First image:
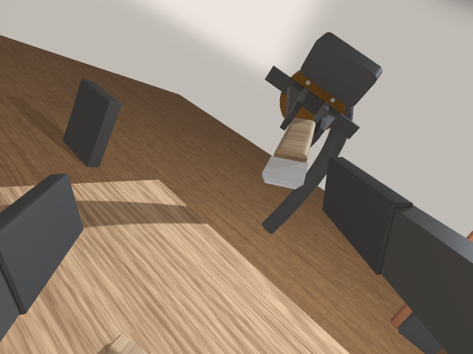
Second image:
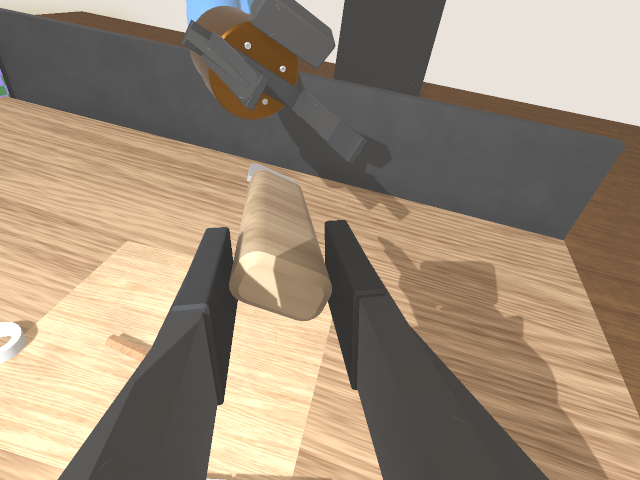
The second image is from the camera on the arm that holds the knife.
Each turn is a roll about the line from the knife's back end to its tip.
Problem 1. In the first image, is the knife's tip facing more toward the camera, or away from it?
toward
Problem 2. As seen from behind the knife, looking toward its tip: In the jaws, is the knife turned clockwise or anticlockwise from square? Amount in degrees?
27.2° clockwise
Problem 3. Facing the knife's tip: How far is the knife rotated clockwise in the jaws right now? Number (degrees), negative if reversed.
-27.2
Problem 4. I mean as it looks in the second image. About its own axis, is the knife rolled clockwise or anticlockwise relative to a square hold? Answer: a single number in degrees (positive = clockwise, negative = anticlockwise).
27.2
